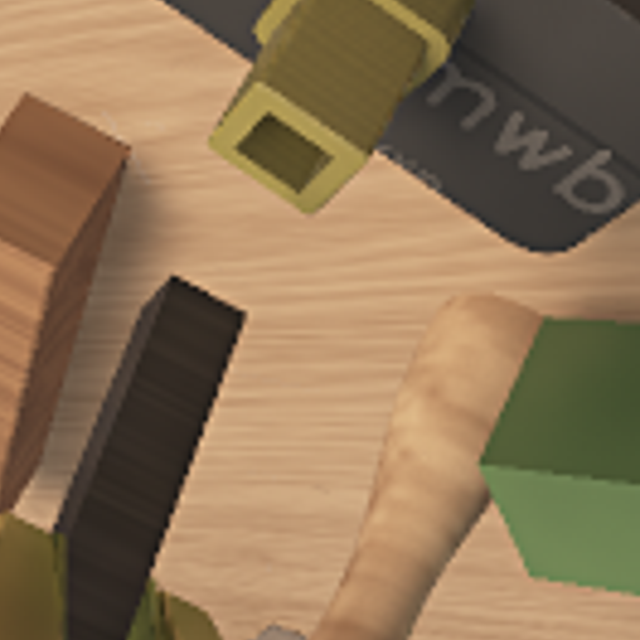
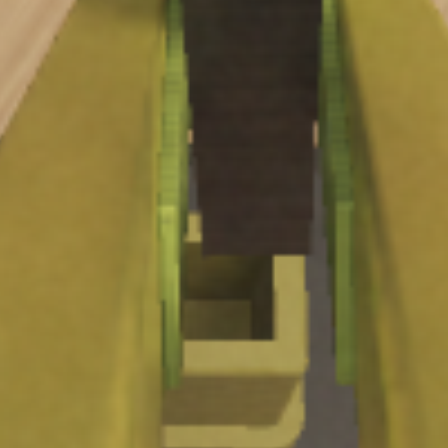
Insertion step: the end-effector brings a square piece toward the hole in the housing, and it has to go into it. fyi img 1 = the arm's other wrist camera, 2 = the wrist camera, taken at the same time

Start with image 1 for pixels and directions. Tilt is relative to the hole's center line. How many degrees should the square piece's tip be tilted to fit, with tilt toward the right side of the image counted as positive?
7°
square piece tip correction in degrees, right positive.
7
